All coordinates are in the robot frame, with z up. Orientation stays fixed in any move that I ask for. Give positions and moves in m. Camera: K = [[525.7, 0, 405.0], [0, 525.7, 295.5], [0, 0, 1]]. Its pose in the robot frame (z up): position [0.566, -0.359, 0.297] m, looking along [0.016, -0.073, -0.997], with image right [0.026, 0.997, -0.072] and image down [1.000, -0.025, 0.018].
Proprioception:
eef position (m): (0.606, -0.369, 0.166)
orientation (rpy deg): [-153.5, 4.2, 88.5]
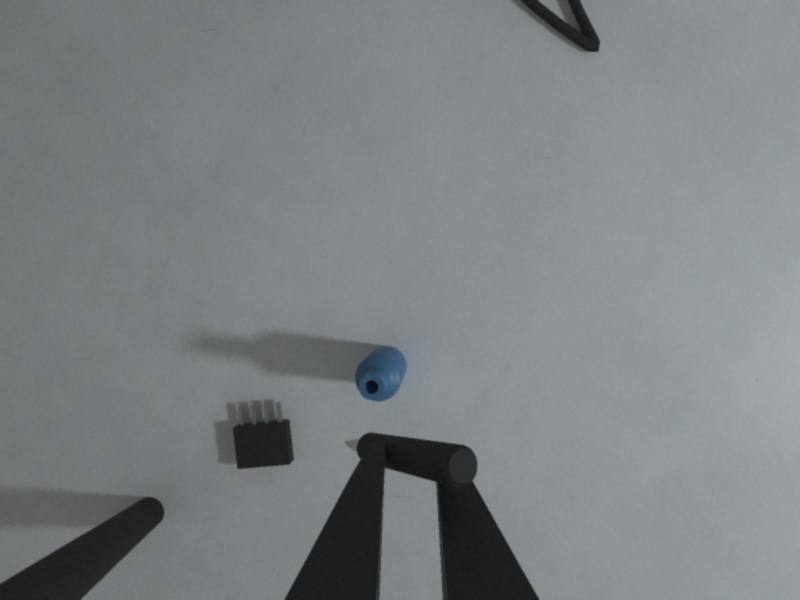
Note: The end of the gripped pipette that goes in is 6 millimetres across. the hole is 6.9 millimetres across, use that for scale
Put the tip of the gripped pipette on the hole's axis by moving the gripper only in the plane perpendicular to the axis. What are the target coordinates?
(0.605, -0.373, 0.166)
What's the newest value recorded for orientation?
[-153.5, 4.2, 88.5]
